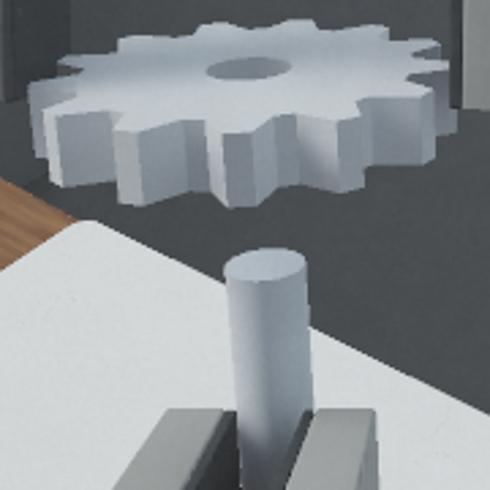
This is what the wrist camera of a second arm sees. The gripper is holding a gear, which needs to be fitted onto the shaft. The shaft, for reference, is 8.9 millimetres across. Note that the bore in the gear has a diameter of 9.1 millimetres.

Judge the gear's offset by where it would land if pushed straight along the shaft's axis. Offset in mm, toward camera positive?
1.4 mm

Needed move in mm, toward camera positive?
-1.4 mm

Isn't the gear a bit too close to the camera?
Yes
